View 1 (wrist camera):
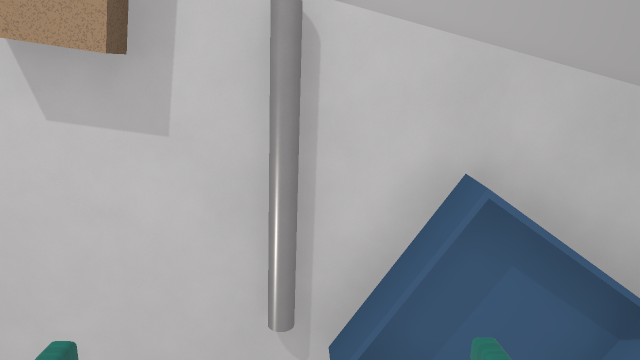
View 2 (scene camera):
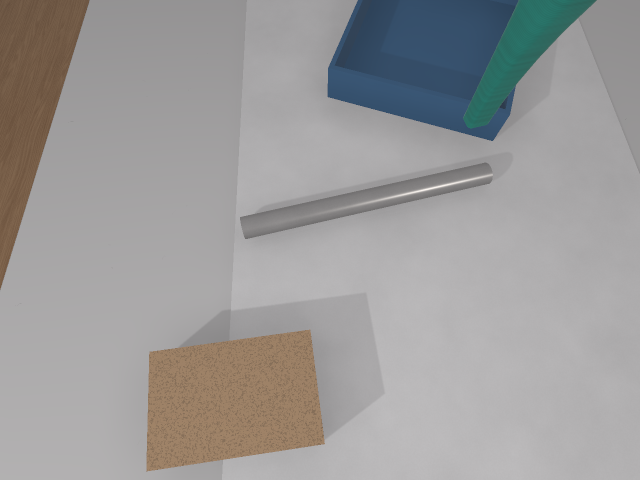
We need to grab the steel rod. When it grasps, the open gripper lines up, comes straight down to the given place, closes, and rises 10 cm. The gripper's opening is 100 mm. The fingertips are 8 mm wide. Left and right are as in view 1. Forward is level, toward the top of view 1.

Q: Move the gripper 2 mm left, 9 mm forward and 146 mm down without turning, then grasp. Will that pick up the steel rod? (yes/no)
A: yes

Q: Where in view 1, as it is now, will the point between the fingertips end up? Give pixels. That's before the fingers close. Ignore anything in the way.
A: (284, 175)

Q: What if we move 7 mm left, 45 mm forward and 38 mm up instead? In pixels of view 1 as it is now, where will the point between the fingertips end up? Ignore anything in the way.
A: (217, 248)

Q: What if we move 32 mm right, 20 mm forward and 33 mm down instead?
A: (381, 226)

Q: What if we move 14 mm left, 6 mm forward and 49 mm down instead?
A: (244, 250)

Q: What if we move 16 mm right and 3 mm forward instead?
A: (341, 338)

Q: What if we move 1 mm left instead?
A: (274, 350)

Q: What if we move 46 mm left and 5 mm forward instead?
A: (90, 340)
